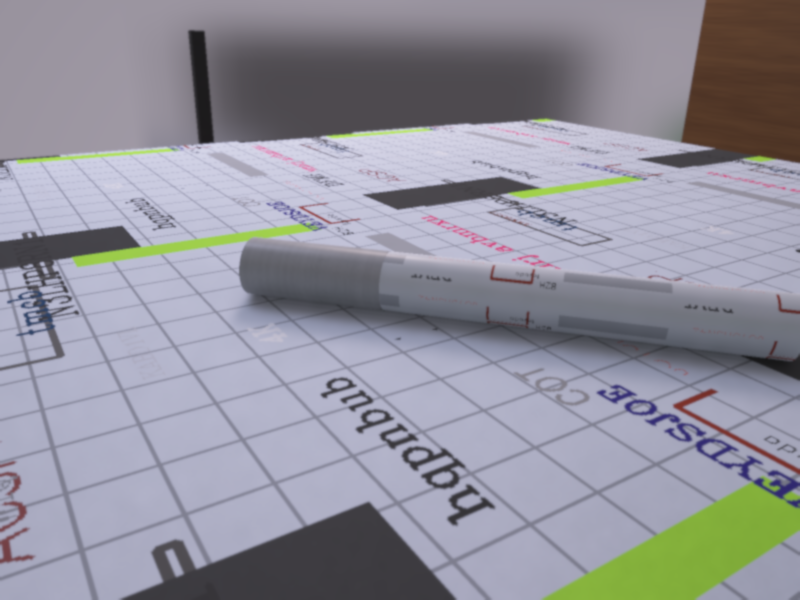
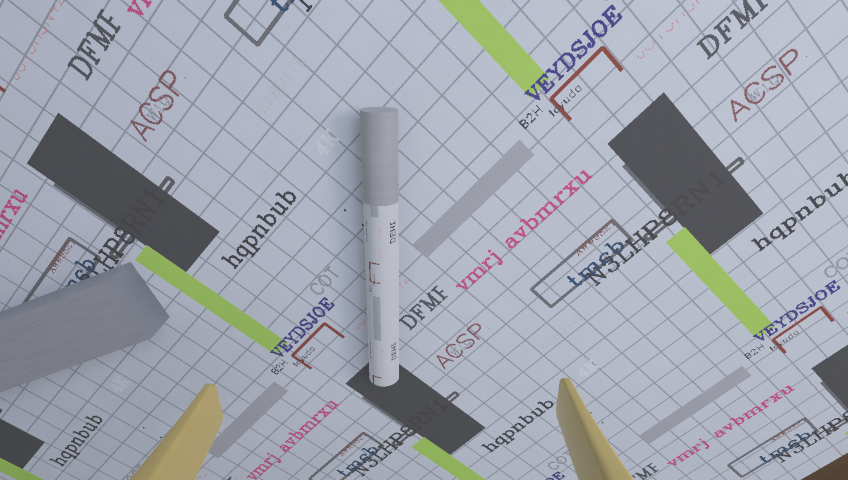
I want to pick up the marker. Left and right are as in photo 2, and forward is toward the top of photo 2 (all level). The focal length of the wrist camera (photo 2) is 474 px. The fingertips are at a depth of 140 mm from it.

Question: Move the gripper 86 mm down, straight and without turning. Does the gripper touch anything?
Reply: No
